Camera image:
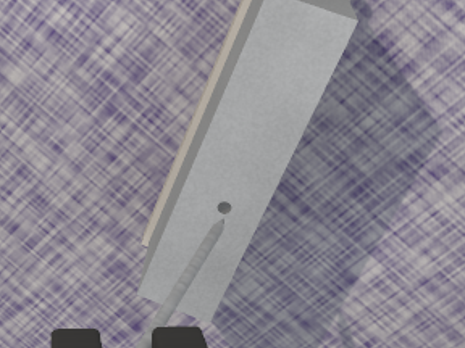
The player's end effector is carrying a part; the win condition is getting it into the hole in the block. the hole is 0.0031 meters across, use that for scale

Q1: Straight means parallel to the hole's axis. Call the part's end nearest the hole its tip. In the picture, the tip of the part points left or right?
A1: right

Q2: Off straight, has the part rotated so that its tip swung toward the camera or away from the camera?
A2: Toward the camera

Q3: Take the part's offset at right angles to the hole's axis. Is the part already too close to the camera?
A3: Yes
